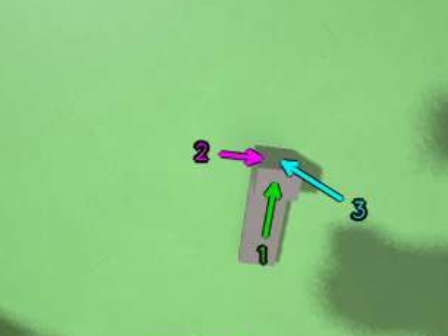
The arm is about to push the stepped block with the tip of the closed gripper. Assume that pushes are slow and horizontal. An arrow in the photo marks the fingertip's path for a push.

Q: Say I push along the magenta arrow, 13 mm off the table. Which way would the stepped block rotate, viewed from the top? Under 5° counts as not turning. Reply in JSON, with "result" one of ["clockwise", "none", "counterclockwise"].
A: {"result": "clockwise"}

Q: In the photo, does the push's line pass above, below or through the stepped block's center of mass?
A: Above it

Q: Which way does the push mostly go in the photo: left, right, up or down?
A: right

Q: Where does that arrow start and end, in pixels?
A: From (221, 154) to (259, 158)
